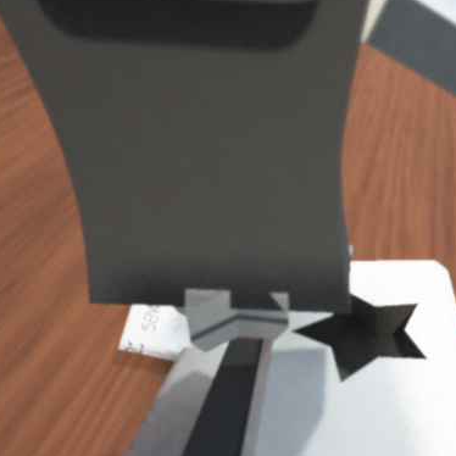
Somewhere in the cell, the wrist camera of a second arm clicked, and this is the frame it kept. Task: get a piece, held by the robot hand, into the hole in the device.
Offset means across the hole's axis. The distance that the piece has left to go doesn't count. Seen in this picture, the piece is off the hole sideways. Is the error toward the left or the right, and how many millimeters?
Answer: Toward the left, 19.3 mm
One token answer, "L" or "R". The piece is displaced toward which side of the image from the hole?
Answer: L
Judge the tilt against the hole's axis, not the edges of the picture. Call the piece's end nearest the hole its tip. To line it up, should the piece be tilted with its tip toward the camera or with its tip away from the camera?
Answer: Tilt it 3° with its tip toward the camera.
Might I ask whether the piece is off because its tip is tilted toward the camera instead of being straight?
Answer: No
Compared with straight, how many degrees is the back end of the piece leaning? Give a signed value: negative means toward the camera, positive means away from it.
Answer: -3°
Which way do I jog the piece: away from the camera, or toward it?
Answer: toward
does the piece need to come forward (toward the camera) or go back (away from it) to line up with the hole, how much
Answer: forward, 4.2 mm
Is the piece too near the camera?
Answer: No
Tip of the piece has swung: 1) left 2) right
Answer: 1
